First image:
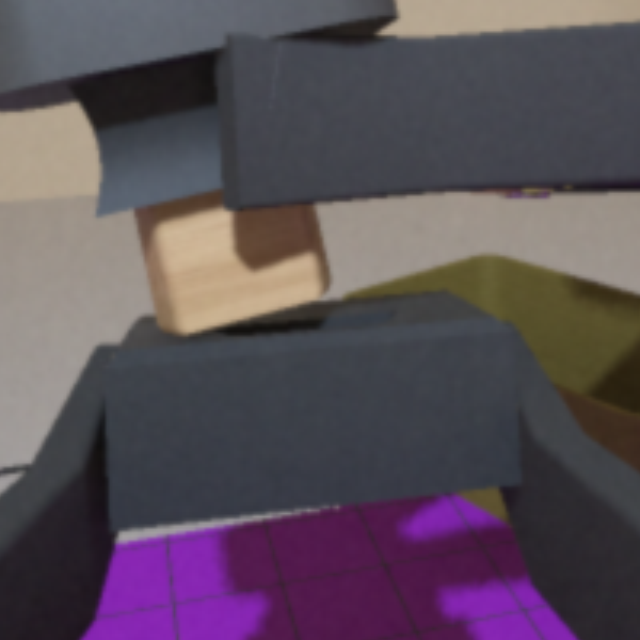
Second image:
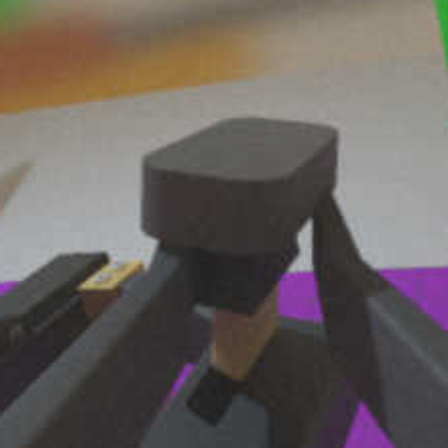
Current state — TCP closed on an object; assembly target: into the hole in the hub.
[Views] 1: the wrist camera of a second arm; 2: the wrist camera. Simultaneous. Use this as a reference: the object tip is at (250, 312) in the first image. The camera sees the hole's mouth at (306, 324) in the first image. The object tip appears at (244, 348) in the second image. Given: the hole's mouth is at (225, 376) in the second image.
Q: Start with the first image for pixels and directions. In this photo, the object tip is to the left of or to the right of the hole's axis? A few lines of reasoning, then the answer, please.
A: Tip at (250, 312), hole at (306, 324)
Gap along the axis ≈ 2.0 mm
Pushed straight in, it lands at (251, 327)
Its miss has a component of 55.7 px to the left
Scale that way ≈ 7.54 px/mm
Offset = 55.7 / 7.54 = 7.4 mm
=> Left
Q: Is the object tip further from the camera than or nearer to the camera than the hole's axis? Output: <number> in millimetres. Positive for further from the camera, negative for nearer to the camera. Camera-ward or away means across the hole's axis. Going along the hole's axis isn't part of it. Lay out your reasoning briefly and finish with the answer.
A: The first image: tip at (250, 312), hole at (306, 324)
The second image: tip at (244, 348), hole at (225, 376)
Let g be the gap along the axis, d the offset away from the first image's camera, and s the offset to the right in the first image
s ≈ -7.4 mm
In the first image it looks 2.1 mm out along the axis: 0.99 g + 0.16 d = 2.1
In the second image it looks 4.8 mm across the axis (right is positive): 0.85 d - 0.53 s = 4.8
Solving: g = 2.0 mm, d = 1.0 mm
=> 1.0
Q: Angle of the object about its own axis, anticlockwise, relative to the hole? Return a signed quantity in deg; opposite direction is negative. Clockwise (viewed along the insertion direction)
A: 4
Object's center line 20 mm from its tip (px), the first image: (218, 166)
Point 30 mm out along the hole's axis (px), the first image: (293, 100)
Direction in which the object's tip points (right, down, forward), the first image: [0.22, 0.97, -0.07]
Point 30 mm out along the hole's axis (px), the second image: (219, 253)
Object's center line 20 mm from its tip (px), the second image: (247, 262)
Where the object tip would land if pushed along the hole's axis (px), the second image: (245, 355)
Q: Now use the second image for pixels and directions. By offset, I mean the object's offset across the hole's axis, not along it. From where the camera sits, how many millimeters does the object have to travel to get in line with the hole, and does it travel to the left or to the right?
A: 4.7 mm, to the left
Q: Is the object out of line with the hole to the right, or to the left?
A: right
